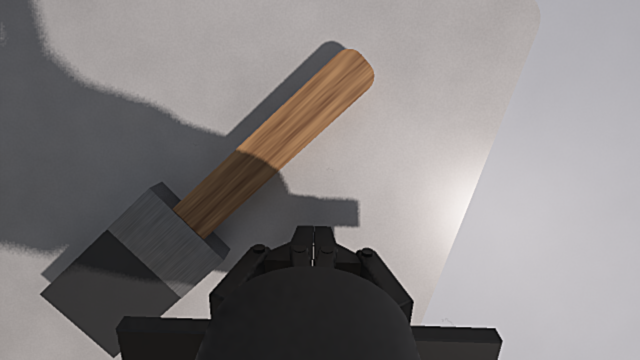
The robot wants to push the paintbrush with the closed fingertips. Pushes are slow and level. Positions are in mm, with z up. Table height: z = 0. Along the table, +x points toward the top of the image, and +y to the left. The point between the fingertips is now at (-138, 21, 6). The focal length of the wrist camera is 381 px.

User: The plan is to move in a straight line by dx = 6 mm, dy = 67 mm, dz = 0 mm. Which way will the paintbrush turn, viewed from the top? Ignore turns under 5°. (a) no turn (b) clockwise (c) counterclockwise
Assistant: a
